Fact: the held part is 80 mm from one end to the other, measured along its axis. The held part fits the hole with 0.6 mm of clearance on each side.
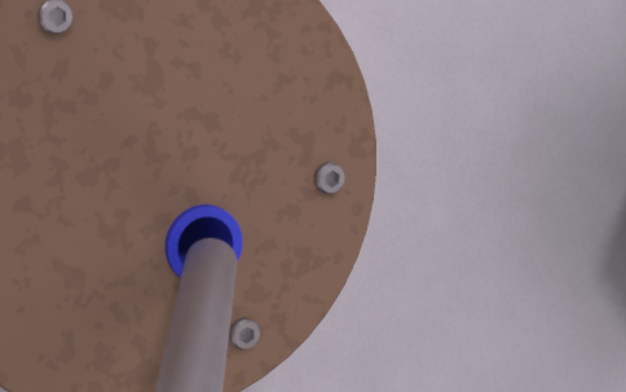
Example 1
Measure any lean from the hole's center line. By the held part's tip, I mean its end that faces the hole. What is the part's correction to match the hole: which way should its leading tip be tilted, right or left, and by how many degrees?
Left, 26 degrees

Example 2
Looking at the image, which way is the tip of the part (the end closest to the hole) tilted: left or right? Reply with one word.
right

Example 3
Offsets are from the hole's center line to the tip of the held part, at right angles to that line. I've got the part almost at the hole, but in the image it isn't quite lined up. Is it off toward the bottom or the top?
bottom

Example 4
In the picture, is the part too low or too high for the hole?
It's too low in the picture.

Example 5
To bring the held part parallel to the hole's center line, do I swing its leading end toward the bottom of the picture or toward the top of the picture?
down
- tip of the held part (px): (211, 261)
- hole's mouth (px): (205, 245)
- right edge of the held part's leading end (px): (237, 265)
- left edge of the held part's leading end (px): (185, 258)
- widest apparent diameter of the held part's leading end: 52 px
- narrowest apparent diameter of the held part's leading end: 46 px
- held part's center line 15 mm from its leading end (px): (201, 319)
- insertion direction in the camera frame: [-0.29, -0.16, 0.94]
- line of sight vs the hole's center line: 26°
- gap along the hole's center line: 4 mm
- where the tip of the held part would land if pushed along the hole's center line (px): (200, 254)
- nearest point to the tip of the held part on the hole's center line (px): (216, 252)
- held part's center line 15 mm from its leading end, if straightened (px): (262, 295)
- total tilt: 28°
